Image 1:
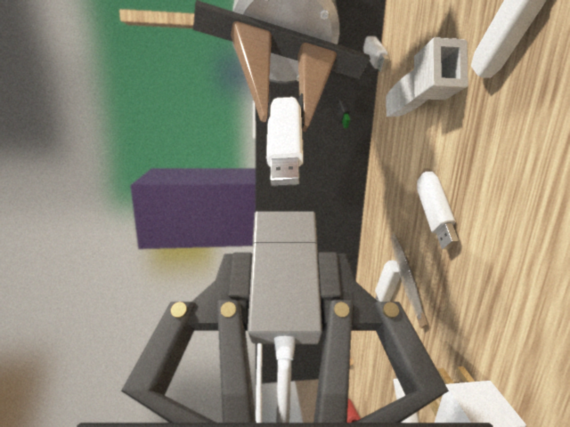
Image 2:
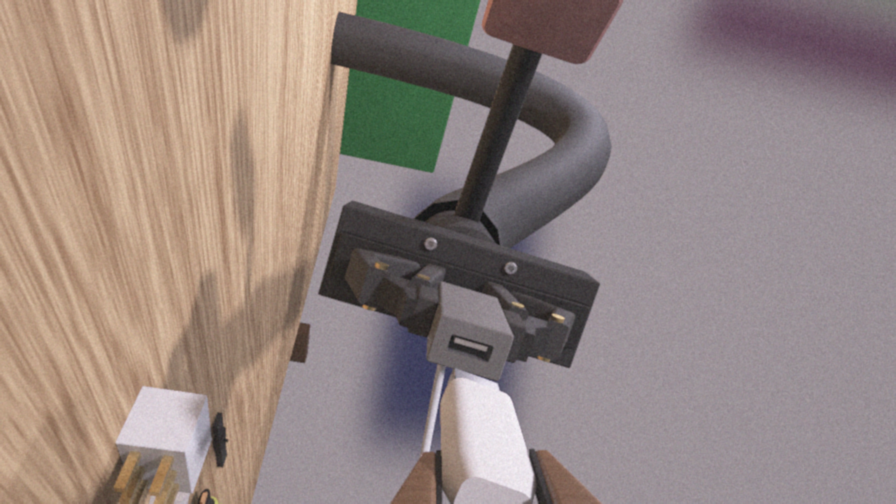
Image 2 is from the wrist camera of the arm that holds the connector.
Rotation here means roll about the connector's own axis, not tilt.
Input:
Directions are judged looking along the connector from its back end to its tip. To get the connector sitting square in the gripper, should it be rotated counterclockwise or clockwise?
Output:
Counterclockwise
